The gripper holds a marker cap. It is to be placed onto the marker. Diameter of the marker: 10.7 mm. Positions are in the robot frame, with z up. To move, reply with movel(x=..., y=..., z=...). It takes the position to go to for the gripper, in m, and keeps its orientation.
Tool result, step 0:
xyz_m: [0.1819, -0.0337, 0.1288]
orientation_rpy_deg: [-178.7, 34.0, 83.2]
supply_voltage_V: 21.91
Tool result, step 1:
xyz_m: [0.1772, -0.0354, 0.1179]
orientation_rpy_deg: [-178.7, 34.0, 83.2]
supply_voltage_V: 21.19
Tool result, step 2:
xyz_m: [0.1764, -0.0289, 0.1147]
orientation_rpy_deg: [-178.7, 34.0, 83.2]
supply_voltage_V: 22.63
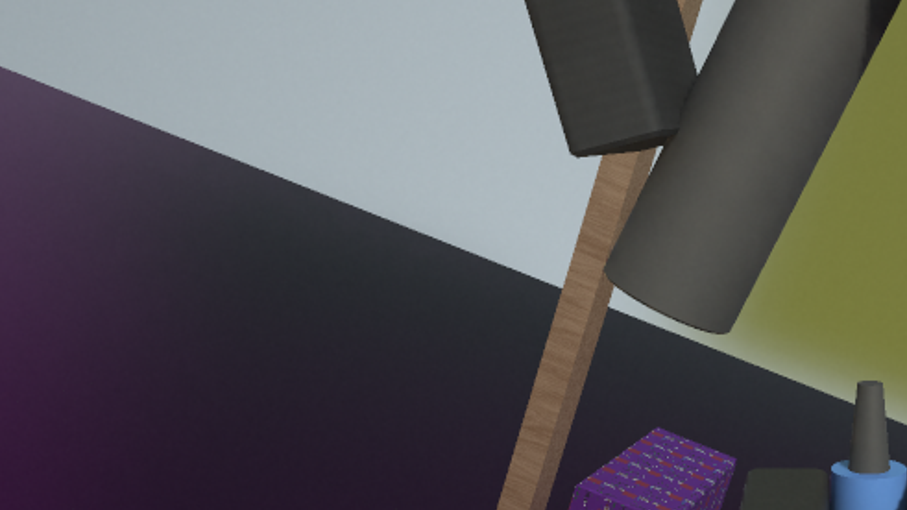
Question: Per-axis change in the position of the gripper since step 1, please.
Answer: [-0.0008, 0.0065, -0.0032]

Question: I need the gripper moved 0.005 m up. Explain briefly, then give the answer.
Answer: Now at [0.1764, -0.0289, 0.1147]
Move by [0.0000, 0.0000, 0.0050]
x: 0.1764 + 0.0000 = 0.1764
y: -0.0289 + 0.0000 = -0.0289
z: 0.1147 + 0.0050 = 0.1197
Answer: movel(x=0.1764, y=-0.0289, z=0.1197)
